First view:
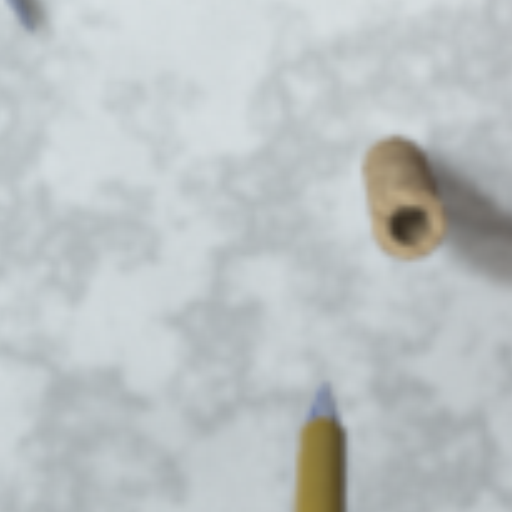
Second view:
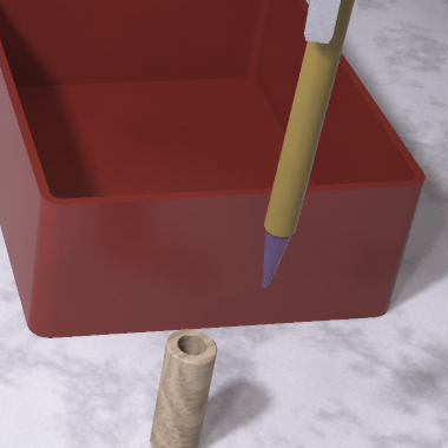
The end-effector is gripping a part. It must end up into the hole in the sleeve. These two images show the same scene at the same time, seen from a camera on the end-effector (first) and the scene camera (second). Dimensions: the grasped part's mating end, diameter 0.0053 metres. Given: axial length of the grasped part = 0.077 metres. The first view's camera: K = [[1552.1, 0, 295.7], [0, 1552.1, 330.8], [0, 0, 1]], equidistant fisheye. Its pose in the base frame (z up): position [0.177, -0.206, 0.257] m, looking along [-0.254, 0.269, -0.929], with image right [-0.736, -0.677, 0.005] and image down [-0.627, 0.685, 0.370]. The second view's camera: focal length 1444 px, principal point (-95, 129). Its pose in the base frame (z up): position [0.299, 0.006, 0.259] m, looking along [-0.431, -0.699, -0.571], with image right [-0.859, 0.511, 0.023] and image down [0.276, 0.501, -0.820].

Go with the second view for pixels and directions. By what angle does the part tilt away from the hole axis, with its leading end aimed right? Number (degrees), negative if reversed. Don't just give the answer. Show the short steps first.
Leading end at (265, 286)
50 mm back along its center line: (313, 89)
If it were straight, that would be at (309, 83)
The difference has a component of 5.5 px right
At about 5.58 px/mm, that's 5.5 / 5.58 = 1.0 mm
Its rear end leans asin(1.0 / 50) = 1° that way, so its leading end points left
Answer: -1
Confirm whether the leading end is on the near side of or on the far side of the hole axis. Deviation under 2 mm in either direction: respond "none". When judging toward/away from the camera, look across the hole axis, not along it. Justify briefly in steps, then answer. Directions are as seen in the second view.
The second view: leading end at (265, 286), hole at (192, 345)
The first view: leading end at (324, 384), hole at (409, 225)
Let g be the gap along the axis, d the offset away from the second view's camera, and s the offset to the right in the second view
s ≈ 12.6 mm
In the second view it looks 14.8 mm out along the axis: 0.74 g + 0.67 d - 0.02 s = 14.8
In the first view it looks -16.2 mm across the axis (right is positive): 0.96 d - 0.27 s = -16.2
Solving: g = 32.4 mm, d = -13.3 mm
Answer: Near side
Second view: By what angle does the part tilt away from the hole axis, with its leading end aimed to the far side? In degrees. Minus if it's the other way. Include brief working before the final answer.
If it were straight, the part would be seen about 51° from end-on
It's seen about 49° from end-on
Its rear end leans 51 - 49 = 2° to the near side, so its leading end points to the far side
Answer: 2
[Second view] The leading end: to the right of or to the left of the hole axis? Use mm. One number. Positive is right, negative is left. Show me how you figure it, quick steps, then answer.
Leading end at (265, 286), hole at (192, 345)
Gap along the axis ≈ 32.1 mm
Pushed straight in, it lands at (240, 398)
Its miss has a component of 58.3 px right
Scale that way ≈ 4.61 px/mm
Offset = 58.3 / 4.61 = 12.6 mm
Answer: 12.6
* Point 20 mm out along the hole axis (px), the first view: (419, 268)
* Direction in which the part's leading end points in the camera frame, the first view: [0.03, -0.39, 0.92]
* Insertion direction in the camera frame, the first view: [-0.01, -0.37, 0.93]
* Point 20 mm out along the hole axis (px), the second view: (204, 278)
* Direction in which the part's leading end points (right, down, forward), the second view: [-0.03, 0.80, 0.60]
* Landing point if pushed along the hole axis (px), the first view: (320, 301)
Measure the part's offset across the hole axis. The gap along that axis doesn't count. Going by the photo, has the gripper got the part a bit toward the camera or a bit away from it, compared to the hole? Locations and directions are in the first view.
A bit away from the camera, 10.3 mm.
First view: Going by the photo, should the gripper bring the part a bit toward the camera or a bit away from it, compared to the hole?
A bit toward the camera, 10.3 mm.
